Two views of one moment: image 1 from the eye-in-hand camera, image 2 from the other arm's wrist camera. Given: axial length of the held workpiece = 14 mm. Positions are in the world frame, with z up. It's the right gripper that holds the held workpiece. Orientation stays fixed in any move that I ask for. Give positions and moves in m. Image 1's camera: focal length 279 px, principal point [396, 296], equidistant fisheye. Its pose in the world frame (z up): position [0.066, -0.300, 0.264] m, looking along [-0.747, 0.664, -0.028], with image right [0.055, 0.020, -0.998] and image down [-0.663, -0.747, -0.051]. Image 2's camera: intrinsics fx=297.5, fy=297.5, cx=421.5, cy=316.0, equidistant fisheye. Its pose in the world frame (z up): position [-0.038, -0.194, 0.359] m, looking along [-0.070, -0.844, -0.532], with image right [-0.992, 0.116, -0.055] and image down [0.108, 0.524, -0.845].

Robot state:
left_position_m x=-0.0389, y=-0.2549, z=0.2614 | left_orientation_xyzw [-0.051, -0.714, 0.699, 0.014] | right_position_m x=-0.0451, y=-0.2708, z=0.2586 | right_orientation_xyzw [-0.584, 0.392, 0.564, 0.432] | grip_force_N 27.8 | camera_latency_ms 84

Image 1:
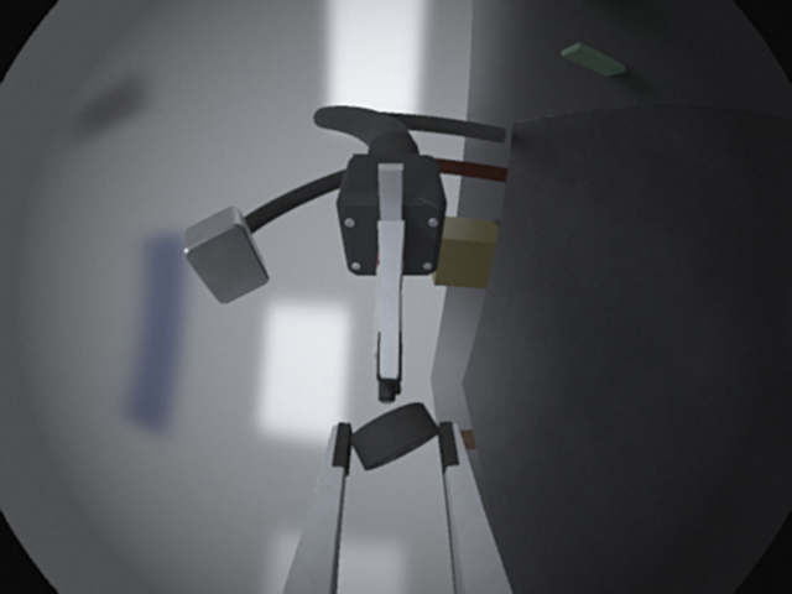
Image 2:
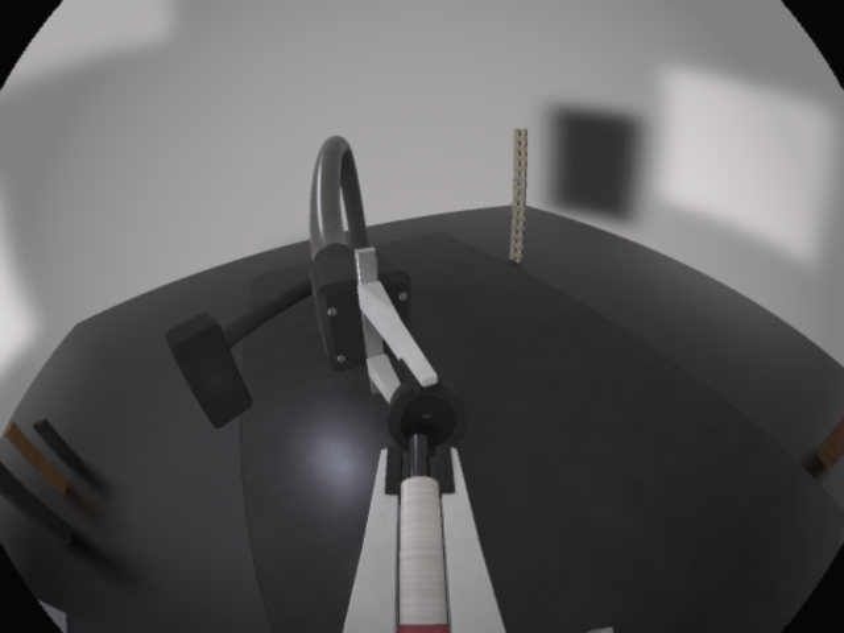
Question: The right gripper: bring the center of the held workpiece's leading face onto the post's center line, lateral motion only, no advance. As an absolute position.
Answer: x=-0.0413, y=-0.2712, z=0.2588

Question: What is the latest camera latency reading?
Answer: 84 ms
